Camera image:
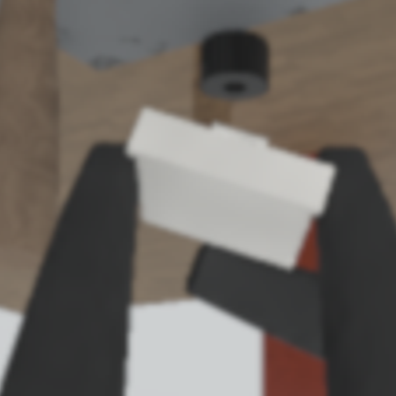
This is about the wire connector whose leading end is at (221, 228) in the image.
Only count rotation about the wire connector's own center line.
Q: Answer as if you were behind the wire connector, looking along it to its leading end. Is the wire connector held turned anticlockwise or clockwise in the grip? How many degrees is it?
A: Clockwise, 18 degrees
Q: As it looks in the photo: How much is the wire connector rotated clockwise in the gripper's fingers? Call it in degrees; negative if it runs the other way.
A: 18
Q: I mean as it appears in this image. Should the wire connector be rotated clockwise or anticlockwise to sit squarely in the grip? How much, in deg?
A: Anticlockwise, 18 degrees
